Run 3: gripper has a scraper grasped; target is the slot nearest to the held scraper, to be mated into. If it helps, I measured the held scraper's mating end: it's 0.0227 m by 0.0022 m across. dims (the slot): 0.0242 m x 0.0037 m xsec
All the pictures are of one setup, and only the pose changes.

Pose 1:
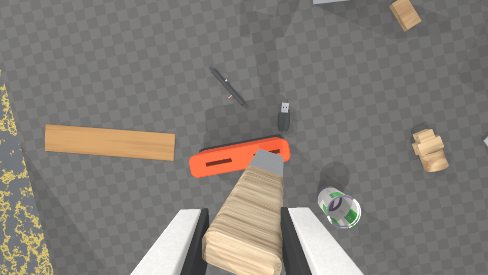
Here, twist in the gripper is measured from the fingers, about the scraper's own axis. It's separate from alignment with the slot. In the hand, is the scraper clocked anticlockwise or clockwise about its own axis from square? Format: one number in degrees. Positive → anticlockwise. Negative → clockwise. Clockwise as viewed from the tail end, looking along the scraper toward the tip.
-18
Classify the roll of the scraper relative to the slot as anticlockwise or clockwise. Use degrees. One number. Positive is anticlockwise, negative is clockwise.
-28
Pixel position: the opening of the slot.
(266, 153)

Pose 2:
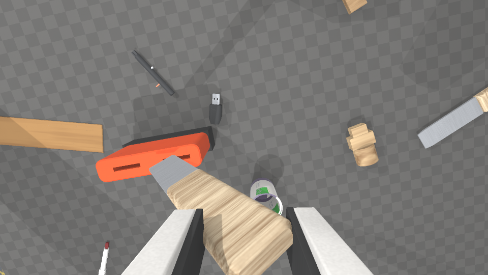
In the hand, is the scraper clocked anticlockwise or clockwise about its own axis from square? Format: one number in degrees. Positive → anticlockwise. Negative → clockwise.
+26
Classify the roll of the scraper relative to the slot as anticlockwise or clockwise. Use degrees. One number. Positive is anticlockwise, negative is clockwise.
+15
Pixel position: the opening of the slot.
(176, 158)

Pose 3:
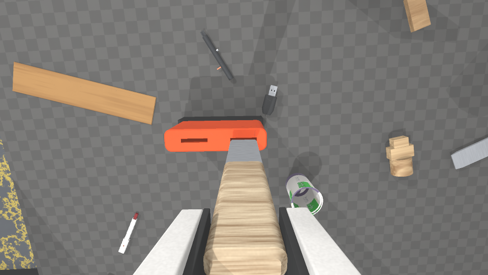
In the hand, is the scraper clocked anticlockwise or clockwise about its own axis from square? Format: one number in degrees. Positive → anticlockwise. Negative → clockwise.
0
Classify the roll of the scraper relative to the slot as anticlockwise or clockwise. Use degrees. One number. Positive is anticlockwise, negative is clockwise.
0
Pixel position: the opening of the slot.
(243, 139)

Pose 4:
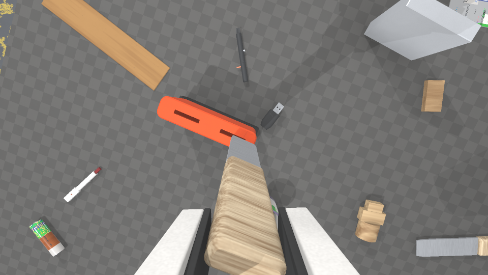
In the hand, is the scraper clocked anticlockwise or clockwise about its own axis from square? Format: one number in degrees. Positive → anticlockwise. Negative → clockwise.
-25
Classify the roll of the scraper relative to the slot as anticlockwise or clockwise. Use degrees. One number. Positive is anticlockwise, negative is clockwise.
-1
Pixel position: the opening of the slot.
(232, 135)
